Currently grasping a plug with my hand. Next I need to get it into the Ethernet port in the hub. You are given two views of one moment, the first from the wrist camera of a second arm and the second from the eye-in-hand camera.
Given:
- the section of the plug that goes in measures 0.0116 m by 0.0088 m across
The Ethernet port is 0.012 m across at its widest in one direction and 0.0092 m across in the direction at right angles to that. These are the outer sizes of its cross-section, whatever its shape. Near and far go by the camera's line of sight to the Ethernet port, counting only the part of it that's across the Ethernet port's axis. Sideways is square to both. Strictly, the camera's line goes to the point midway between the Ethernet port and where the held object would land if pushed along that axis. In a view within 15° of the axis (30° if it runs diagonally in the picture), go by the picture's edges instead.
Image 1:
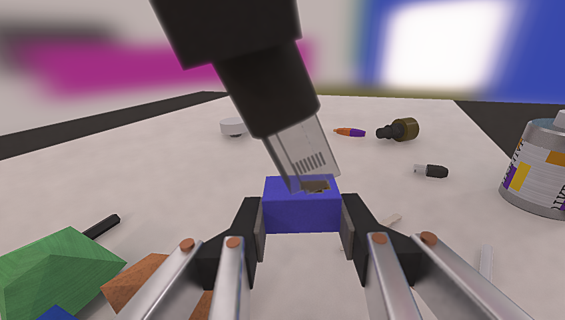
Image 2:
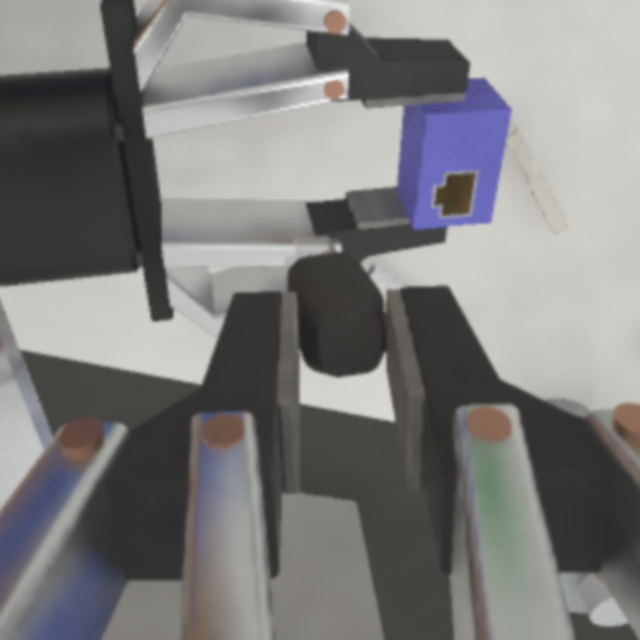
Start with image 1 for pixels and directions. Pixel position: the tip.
[314, 178]
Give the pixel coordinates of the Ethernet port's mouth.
[314, 185]
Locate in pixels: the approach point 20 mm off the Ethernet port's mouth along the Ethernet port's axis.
[314, 142]
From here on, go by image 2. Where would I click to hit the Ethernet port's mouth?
[458, 194]
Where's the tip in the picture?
[313, 265]
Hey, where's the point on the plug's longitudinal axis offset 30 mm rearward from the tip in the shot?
[342, 326]
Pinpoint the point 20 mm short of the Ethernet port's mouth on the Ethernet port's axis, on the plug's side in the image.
[488, 247]
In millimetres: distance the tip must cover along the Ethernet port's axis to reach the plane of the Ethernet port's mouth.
26.6 mm
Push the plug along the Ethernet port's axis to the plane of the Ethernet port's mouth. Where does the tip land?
[297, 190]
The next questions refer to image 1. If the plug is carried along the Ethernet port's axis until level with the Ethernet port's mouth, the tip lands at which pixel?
[313, 260]
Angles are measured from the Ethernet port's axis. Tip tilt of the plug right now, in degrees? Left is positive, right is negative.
-22°
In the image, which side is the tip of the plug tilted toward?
Right
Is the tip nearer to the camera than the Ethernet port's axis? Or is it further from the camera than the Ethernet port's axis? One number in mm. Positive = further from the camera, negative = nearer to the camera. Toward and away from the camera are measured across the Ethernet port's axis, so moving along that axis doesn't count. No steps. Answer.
-39.0
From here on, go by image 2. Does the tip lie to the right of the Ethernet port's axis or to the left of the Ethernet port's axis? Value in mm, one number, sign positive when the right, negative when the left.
-34.6
